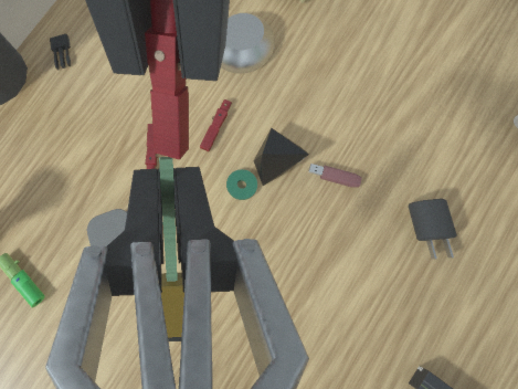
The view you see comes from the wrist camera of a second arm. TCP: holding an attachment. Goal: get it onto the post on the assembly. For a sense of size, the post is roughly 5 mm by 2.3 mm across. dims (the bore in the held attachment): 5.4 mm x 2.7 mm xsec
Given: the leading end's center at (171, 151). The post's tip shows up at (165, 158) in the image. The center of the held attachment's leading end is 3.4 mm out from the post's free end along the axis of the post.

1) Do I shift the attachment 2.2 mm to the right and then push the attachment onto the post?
No. That move goes the wrong way. Turn the attachment 30° anticlockwise, as seen from its rear end. Shift the attachment 2.2 mm to the left. Then guide it straight on.

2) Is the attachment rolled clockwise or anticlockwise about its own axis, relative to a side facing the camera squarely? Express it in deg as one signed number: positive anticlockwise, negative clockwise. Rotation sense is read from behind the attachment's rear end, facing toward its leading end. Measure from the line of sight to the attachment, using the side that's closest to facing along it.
-29

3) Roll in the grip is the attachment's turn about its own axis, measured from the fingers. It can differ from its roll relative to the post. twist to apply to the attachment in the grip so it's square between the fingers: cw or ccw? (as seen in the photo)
ccw

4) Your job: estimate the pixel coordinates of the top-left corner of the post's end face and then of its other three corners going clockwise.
(160, 157), (171, 156), (171, 159), (160, 159)

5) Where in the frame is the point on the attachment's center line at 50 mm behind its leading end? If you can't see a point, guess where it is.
(166, 9)

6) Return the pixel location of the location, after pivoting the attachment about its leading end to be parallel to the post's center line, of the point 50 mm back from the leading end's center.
(166, 9)

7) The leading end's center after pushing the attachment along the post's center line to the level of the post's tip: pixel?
(172, 158)
